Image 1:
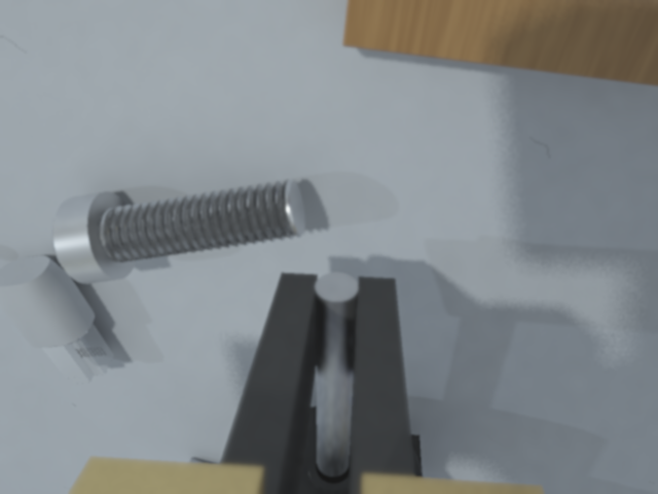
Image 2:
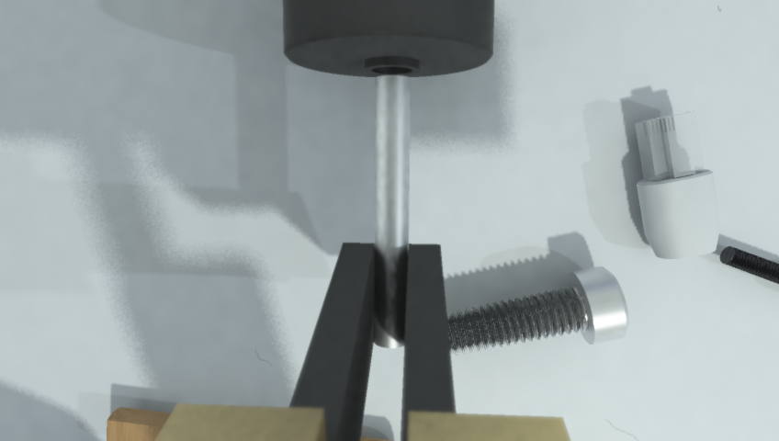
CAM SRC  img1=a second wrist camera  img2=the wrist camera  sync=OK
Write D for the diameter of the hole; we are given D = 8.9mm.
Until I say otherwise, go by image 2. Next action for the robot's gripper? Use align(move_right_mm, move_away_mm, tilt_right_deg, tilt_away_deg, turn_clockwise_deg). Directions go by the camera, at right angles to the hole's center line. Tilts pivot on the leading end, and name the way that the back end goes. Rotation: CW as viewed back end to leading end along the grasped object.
align(-0.2, -0.3, 0, 0, 0)
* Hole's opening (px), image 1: (333, 466)
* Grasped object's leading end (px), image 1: (333, 461)
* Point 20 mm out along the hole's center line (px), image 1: (334, 418)
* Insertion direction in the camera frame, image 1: [-0.01, 0.77, 0.63]
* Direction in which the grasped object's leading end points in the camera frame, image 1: [-0.01, 0.77, 0.63]
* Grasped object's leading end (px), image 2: (392, 78)
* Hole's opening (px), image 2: (391, 70)
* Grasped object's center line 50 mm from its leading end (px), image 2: (391, 305)
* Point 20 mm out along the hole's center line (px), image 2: (391, 164)
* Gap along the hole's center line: 1.6 mm
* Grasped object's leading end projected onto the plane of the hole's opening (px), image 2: (392, 70)
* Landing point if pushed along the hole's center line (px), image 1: (333, 465)
